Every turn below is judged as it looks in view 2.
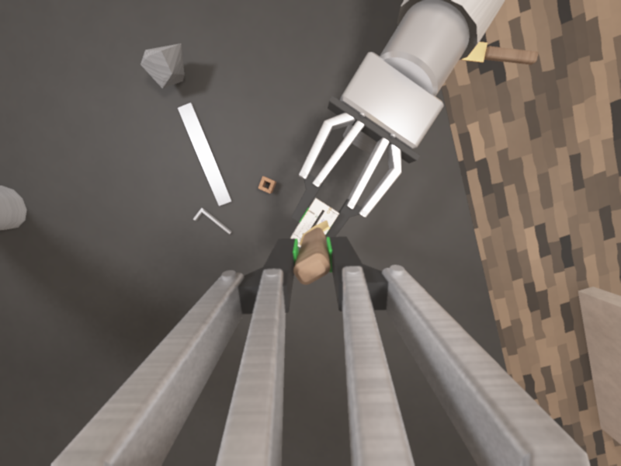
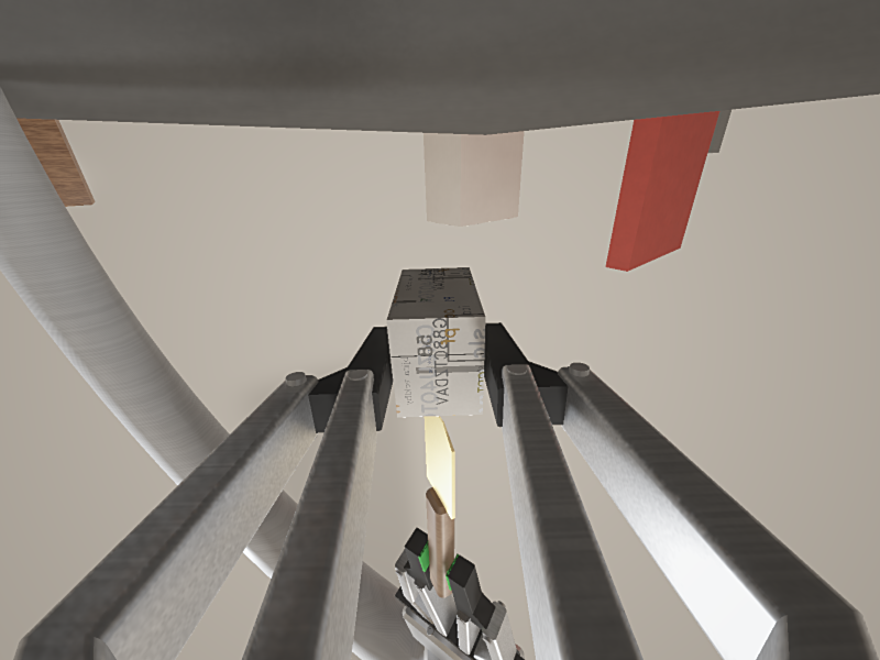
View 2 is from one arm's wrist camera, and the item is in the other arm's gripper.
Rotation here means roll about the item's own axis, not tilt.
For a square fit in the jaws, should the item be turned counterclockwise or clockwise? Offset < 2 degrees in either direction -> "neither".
counterclockwise
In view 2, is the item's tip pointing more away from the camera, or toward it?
toward
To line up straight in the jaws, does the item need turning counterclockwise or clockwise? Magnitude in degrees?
counterclockwise, 29 degrees
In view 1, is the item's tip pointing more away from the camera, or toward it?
away
